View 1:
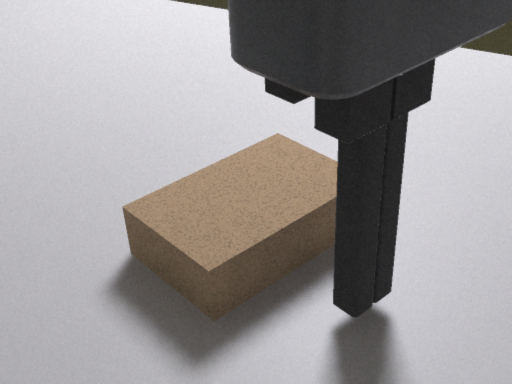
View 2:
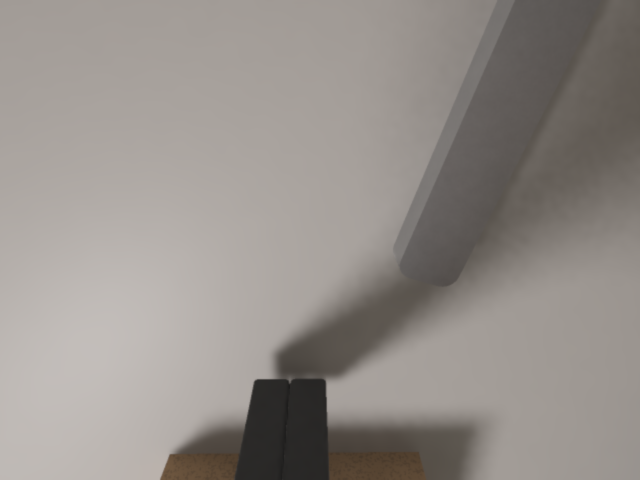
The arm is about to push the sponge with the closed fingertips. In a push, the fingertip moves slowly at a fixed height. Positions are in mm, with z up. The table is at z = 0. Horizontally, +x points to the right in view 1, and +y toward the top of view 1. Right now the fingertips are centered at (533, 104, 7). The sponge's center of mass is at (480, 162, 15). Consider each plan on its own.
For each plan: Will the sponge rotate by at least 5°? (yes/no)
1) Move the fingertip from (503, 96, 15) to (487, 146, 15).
no
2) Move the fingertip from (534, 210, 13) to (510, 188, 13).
no
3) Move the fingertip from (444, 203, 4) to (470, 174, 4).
no
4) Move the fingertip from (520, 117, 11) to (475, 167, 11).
no
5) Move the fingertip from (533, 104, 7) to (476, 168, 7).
no
